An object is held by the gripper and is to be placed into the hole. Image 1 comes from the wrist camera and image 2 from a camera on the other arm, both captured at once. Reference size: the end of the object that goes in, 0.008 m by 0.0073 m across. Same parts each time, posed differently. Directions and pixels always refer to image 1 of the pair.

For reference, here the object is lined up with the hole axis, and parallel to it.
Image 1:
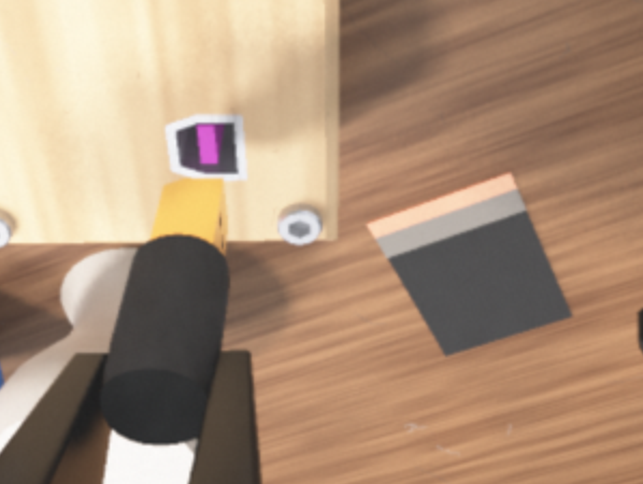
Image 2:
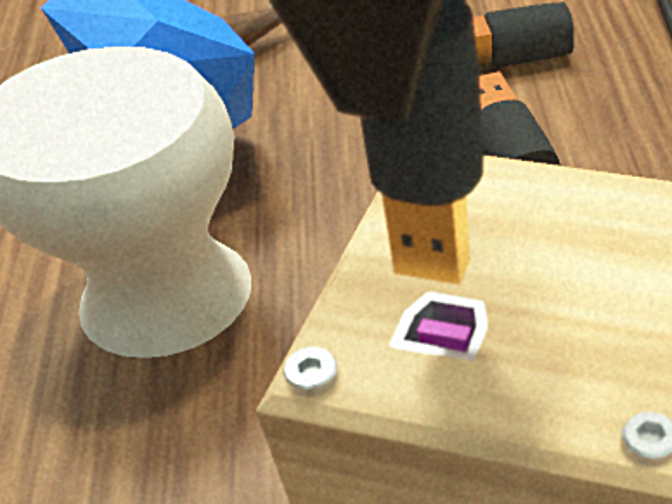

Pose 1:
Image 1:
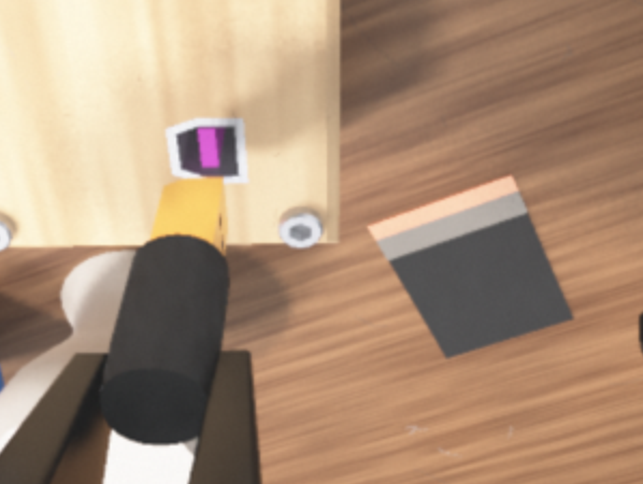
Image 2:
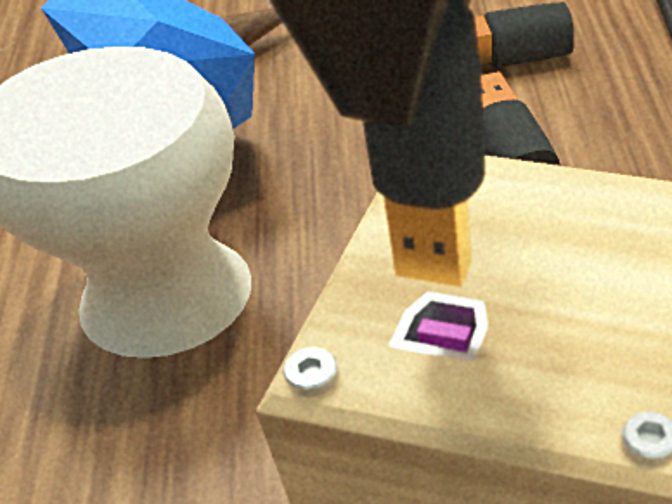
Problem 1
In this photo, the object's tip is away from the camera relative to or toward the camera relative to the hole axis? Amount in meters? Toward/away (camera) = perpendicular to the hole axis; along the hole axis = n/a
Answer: 0.0000 m

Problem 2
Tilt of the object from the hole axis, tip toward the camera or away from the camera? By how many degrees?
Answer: 0 deg
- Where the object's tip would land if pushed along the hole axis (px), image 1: [206, 151]

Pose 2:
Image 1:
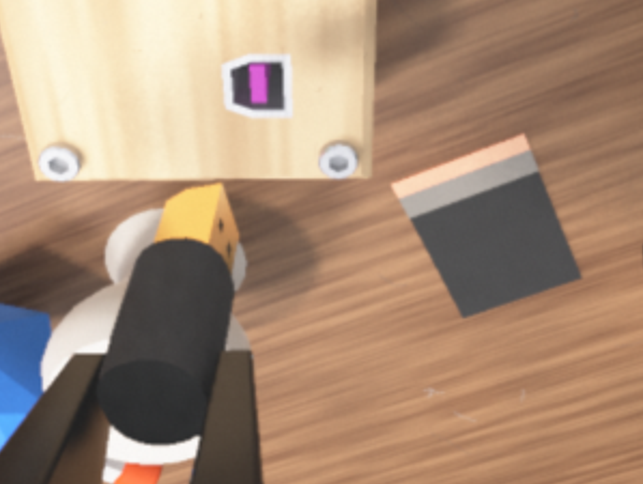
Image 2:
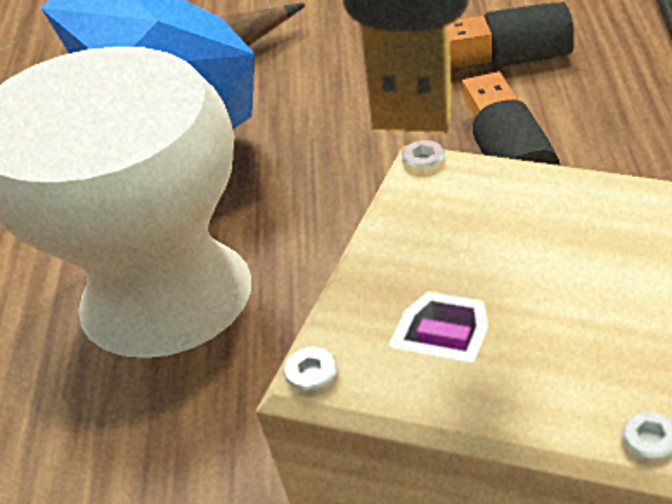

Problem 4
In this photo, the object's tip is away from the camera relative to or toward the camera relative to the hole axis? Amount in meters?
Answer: Away, 0.0038 m

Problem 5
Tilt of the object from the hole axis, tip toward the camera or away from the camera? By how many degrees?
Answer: Away, 2 deg
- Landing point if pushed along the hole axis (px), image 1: [224, 102]

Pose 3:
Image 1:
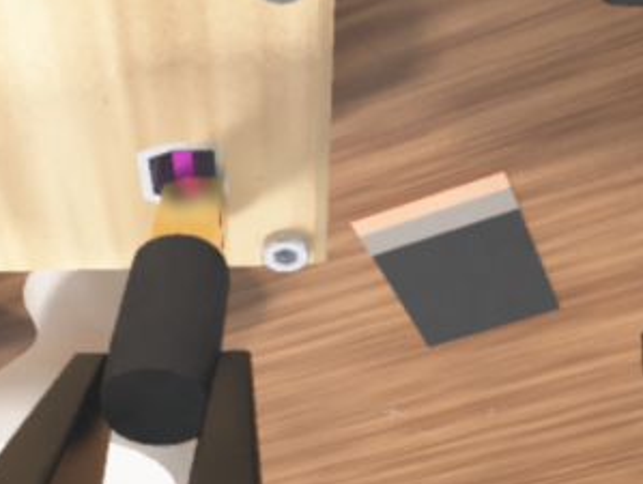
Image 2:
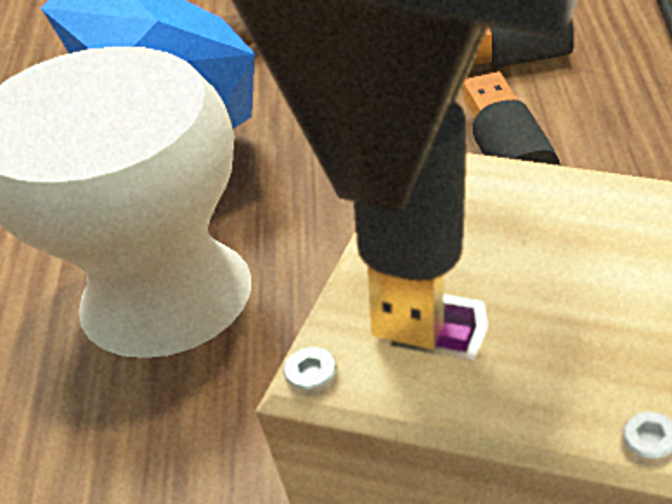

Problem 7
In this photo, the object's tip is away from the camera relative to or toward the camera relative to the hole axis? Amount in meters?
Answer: Away, 0.0036 m

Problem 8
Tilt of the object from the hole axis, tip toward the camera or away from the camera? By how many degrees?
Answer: Away, 4 deg
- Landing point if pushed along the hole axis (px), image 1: [196, 198]
